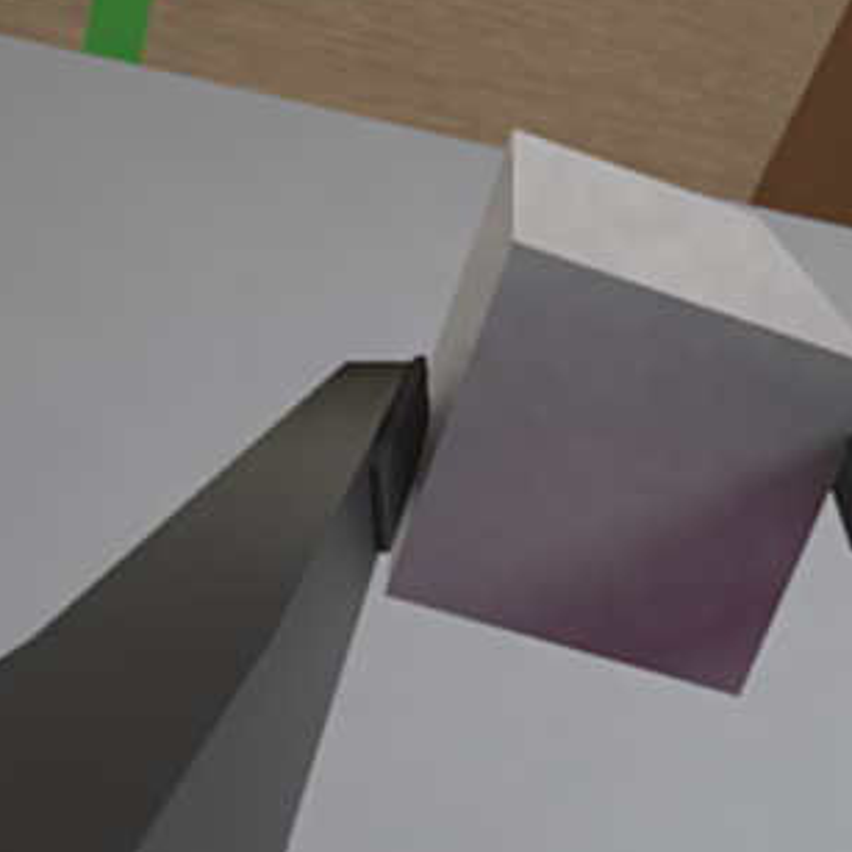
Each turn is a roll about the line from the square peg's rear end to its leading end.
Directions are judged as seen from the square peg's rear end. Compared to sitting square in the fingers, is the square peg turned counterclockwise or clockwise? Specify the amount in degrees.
clockwise, 20.7°
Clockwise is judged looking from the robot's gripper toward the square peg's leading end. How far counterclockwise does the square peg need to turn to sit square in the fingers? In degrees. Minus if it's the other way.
20.7
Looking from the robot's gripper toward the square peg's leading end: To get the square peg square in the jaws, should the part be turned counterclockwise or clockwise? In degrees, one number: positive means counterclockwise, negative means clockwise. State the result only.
20.7
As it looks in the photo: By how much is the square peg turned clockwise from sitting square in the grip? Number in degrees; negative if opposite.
20.7
